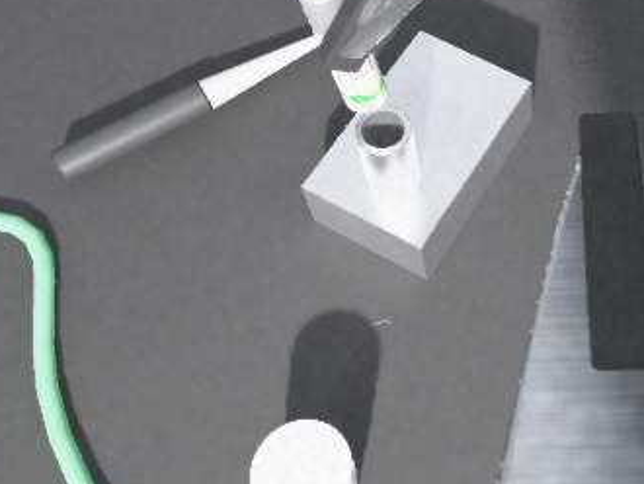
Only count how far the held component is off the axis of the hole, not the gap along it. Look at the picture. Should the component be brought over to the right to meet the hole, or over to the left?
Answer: right
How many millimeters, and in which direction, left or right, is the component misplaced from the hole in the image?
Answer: 1.9 mm, left
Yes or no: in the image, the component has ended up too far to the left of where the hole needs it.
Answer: Yes
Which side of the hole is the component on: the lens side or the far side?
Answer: the far side
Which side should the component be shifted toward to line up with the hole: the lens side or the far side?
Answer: the lens side
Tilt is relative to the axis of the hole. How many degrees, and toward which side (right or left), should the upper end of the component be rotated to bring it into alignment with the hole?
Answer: 5° to the right
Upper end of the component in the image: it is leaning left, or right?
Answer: left
